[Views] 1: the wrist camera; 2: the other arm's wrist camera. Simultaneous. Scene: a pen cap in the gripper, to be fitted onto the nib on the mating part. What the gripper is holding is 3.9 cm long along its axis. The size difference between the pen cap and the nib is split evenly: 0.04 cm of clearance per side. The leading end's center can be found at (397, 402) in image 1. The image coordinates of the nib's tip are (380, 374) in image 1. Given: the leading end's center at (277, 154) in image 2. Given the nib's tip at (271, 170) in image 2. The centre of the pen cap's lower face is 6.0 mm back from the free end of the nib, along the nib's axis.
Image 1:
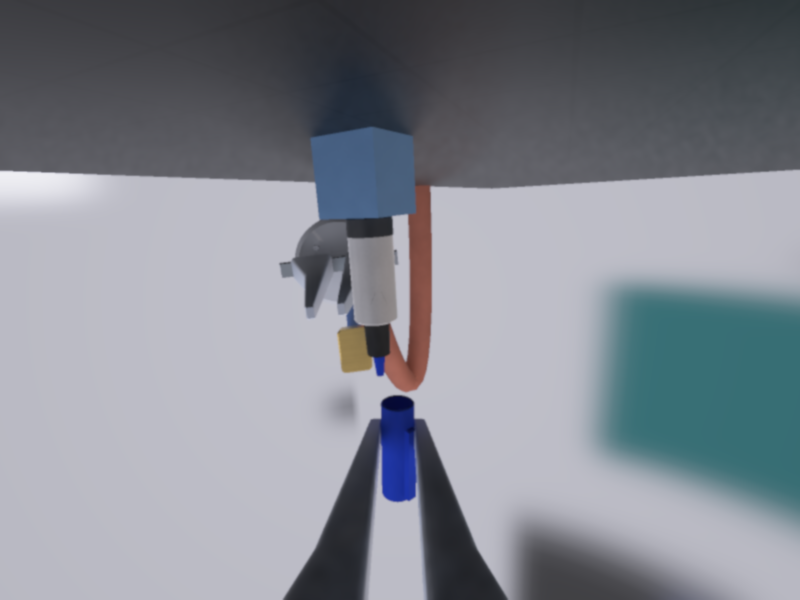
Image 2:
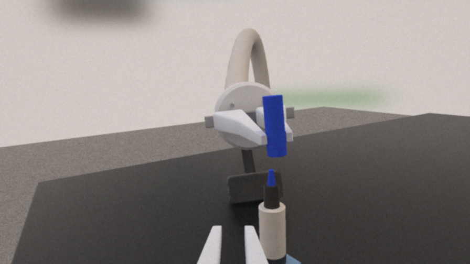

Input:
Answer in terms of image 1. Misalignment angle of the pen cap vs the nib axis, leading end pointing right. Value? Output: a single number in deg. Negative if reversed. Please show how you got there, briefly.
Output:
Leading end at (397, 402)
30 mm back along its center line: (397, 471)
If it were straight, that would be at (401, 469)
The difference has a component of 4.1 px left
At about 2.5 px/mm, that's 4.1 / 2.5 = 1.6 mm
Its tail end leans asin(1.6 / 30) = 3° that way, so its leading end points right
Answer: 3
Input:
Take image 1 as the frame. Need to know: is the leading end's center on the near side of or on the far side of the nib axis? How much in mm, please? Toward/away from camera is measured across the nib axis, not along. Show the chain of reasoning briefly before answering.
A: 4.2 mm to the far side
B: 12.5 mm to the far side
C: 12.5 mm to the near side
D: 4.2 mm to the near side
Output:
Leading end at (397, 402), nib at (380, 374)
Gap along the axis ≈ 6.0 mm
Pushed straight on, it lands at (396, 388)
Its miss has a component of 14.6 px to the near side
Scale that way ≈ 1.17 px/mm
Offset = 14.6 / 1.17 = 12.5 mm
Answer: C
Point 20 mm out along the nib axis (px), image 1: (383, 418)
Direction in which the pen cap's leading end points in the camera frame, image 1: [0.00, -0.97, -0.23]
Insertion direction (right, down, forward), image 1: [-0.05, -0.97, -0.25]
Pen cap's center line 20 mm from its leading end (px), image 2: (274, 125)
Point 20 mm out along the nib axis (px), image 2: (270, 138)
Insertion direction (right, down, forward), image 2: [0.05, 0.98, 0.19]
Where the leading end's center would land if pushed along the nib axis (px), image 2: (277, 163)
